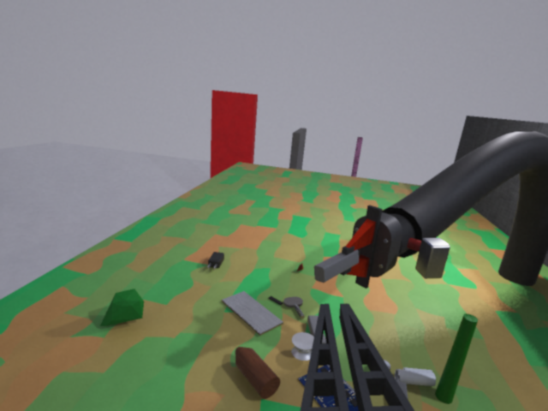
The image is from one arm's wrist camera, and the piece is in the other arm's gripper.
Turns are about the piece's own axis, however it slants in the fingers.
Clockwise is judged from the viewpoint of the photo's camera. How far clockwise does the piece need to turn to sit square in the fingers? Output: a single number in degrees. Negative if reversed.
+11
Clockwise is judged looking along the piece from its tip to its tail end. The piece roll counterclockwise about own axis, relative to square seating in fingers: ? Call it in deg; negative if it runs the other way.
+11
